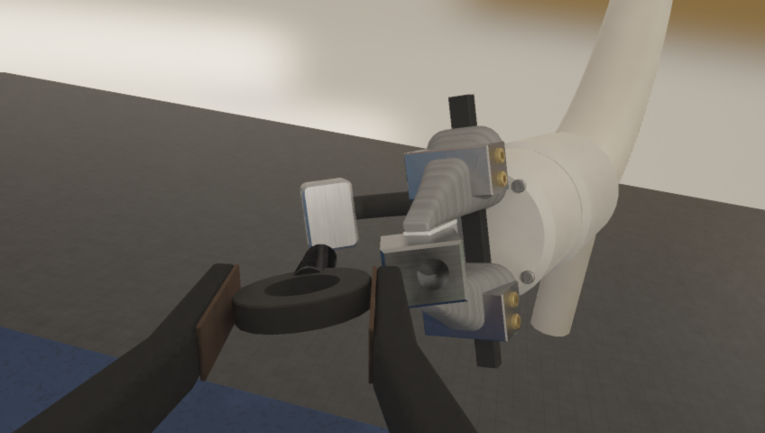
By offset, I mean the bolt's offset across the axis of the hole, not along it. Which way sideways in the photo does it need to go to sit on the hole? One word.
right
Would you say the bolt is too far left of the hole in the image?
Yes
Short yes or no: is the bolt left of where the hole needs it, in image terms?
Yes
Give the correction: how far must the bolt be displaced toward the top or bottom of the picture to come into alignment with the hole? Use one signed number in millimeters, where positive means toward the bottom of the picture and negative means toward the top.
+9.7 mm
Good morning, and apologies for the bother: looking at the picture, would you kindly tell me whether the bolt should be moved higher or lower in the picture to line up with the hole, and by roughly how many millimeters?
Lower, by 9.7 mm
